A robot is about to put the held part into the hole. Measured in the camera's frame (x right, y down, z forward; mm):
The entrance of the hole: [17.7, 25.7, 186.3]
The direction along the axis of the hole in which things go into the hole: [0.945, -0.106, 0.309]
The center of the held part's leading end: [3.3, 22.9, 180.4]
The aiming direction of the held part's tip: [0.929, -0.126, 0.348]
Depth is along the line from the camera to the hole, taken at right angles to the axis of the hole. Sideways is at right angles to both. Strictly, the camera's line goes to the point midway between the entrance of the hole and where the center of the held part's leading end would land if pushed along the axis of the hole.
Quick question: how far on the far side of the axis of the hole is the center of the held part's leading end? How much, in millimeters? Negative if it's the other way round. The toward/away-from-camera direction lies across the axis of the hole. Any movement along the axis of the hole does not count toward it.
-1.9

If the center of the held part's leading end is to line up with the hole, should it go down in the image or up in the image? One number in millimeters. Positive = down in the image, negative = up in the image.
4.1

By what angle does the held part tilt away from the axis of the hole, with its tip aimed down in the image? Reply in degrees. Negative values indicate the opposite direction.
-2

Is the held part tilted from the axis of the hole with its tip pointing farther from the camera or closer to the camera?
Farther
